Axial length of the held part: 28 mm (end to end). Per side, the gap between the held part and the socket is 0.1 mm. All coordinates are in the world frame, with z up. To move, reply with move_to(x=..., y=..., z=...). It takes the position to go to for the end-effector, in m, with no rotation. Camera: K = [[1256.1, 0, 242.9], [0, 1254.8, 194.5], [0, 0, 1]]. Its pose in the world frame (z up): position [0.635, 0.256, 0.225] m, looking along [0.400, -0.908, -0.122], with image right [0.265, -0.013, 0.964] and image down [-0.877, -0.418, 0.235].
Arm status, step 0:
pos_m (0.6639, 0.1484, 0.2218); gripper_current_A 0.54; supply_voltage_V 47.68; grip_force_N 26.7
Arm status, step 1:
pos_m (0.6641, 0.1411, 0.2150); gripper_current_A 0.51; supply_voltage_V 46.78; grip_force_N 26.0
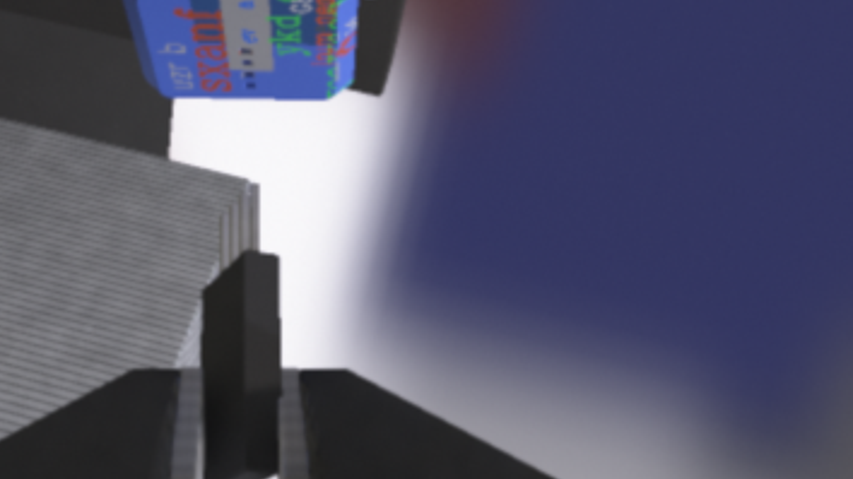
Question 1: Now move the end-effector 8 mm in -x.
move_to(x=0.6561, y=0.1411, z=0.2150)
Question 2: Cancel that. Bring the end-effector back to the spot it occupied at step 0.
move_to(x=0.6639, y=0.1484, z=0.2218)
